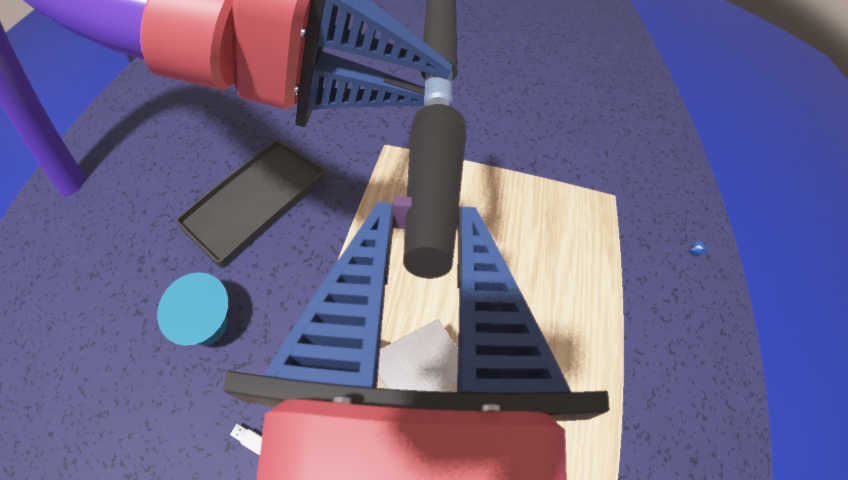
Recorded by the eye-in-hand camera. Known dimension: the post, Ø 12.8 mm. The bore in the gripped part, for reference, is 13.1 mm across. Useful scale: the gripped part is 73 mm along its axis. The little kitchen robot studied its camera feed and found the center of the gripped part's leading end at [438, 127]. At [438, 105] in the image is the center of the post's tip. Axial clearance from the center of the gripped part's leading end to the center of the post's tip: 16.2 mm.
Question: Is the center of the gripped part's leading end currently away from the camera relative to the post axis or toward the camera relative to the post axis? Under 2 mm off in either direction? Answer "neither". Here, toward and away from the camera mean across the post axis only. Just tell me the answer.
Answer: Toward
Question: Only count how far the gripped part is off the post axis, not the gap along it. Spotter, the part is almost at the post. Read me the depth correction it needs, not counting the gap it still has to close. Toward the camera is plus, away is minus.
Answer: -2.5 mm
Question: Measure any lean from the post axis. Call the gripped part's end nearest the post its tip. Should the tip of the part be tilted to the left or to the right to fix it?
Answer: The tip should be tilted to the left.
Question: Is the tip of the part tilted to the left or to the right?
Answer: The tip is tilted to the right.
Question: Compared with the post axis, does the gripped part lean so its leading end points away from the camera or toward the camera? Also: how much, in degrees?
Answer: Away, 14°
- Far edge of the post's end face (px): [437, 113]
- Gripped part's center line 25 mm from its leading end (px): [436, 162]
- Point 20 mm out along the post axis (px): [436, 137]
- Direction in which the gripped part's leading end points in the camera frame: [0.07, -0.73, 0.67]
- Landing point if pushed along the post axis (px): [439, 101]
